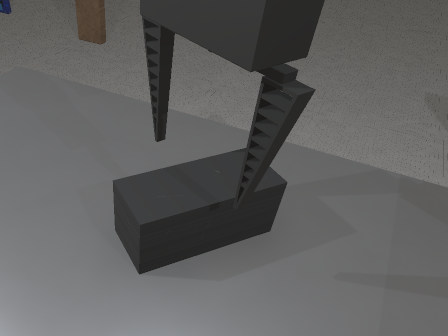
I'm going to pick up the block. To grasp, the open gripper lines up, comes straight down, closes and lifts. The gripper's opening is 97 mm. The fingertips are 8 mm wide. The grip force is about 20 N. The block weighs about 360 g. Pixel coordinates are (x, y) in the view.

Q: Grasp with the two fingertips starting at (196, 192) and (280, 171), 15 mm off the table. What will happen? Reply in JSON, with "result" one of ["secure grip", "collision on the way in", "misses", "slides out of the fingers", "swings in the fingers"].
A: {"result": "collision on the way in"}
